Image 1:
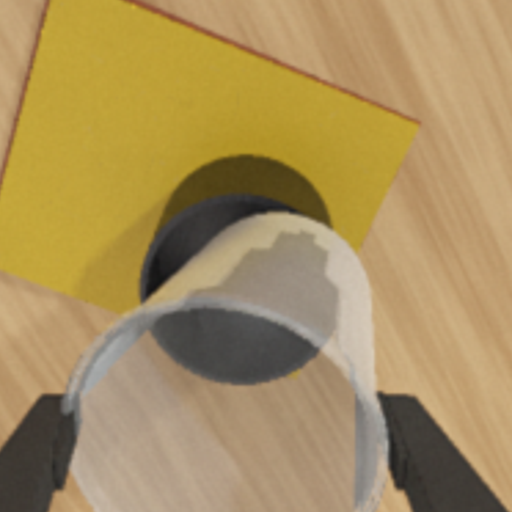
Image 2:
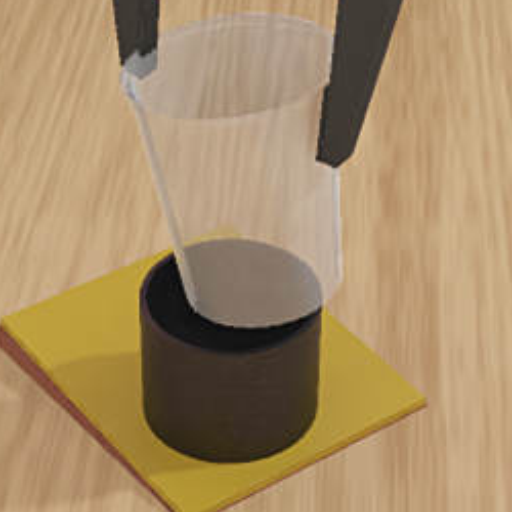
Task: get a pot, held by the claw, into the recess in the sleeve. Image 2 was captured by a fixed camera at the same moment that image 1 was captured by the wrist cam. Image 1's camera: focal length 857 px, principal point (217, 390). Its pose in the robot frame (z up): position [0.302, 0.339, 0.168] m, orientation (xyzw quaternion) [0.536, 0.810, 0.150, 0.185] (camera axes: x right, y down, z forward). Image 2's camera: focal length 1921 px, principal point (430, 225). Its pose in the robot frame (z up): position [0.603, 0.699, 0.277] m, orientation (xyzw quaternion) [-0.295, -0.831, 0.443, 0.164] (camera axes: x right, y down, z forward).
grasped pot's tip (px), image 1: (279, 301)
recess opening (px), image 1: (240, 295)
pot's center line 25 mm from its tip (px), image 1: (260, 348)
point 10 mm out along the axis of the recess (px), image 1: (239, 311)
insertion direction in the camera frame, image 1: [0.06, -0.47, 0.88]
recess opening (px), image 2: (231, 295)
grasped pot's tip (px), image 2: (264, 280)
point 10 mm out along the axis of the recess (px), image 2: (231, 265)
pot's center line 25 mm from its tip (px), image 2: (251, 201)
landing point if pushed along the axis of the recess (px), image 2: (263, 303)
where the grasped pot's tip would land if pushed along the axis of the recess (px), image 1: (279, 288)

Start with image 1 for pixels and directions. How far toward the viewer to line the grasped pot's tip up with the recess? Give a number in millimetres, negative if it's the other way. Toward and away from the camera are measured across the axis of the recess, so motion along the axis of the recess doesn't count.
-2

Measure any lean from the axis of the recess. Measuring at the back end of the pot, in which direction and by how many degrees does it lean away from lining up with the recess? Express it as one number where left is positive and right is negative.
+9°

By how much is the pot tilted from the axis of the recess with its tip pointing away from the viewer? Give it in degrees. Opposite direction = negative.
-1
